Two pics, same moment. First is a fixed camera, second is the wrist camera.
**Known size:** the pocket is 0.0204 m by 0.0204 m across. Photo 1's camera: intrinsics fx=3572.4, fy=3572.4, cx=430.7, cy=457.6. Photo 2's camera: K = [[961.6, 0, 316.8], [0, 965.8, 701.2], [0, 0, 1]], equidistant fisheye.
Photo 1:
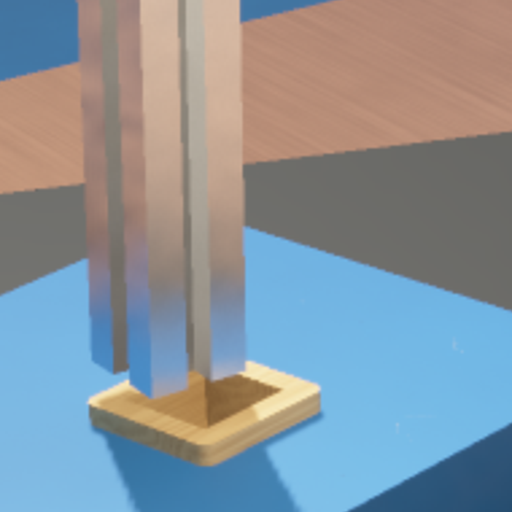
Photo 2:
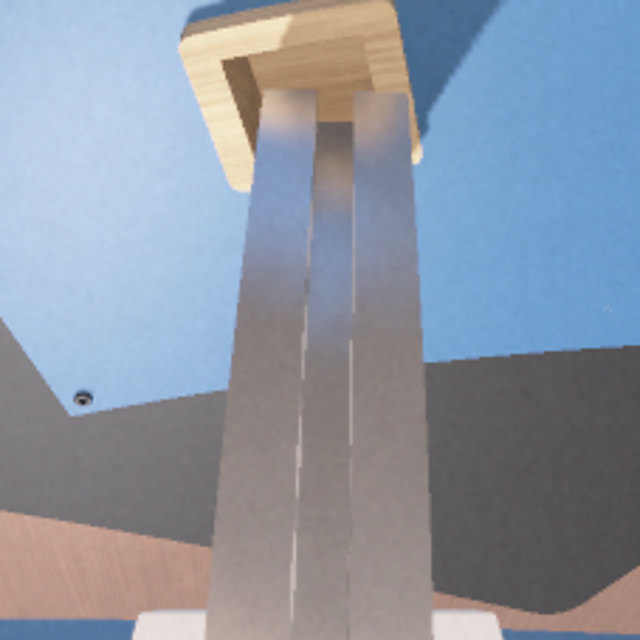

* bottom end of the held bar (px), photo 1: x=168, y=365
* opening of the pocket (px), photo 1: x=204, y=394
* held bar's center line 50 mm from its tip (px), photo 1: x=161, y=103
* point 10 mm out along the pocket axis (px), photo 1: x=200, y=343
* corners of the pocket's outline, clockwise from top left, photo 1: x=123, y=399, x=203, y=361, x=284, y=390, x=205, y=429
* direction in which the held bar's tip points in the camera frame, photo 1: [-0.01, 0.90, 0.44]
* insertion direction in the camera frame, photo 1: [0.03, 0.90, 0.44]
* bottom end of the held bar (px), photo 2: x=334, y=145
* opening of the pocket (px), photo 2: x=306, y=101
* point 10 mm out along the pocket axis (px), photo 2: x=305, y=139
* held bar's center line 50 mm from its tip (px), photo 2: x=327, y=398
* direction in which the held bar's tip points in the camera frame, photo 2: [0.03, -0.93, 0.37]
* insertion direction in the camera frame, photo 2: [0.00, -0.94, 0.35]
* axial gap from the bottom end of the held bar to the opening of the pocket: 5.4 mm
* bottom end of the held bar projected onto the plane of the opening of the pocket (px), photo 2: x=334, y=125
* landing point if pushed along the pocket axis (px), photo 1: x=170, y=393
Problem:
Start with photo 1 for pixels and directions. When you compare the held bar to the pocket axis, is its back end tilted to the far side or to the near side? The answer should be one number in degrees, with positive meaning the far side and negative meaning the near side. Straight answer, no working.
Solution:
-0.3
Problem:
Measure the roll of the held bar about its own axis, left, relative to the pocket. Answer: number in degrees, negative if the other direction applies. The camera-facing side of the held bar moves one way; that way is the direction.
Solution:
+12.0
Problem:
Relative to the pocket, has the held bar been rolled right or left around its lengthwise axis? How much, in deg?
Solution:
left, 12.0°
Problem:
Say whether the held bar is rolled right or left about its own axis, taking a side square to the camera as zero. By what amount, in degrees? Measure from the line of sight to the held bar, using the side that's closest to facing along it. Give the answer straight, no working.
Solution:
right, 32.6°
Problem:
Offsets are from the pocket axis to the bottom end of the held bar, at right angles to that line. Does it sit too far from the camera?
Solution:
Yes.
